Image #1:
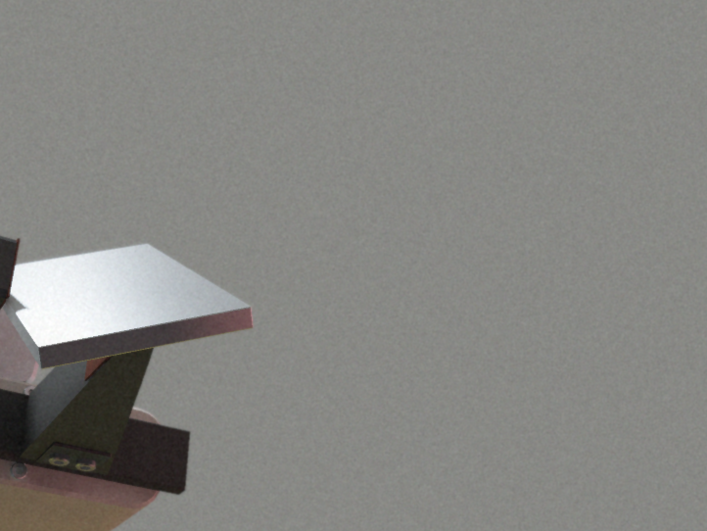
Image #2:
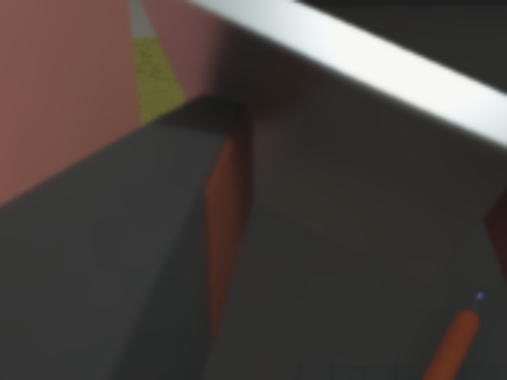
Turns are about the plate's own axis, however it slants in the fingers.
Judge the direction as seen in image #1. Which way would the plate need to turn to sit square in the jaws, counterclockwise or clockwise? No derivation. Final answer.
Clockwise
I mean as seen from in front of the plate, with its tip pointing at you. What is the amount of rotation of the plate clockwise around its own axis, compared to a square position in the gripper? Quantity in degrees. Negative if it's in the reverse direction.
-24.9
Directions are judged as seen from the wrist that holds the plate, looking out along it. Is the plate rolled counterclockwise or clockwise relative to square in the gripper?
Clockwise
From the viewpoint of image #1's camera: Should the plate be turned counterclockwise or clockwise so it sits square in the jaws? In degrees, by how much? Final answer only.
24.9° clockwise
